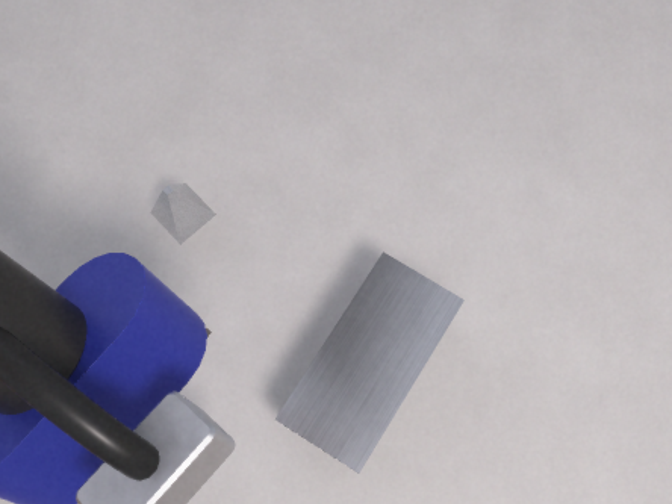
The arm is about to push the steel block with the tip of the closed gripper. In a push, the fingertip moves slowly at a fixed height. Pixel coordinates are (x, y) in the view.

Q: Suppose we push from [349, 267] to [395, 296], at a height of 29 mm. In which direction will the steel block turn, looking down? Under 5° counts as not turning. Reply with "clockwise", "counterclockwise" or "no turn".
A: clockwise
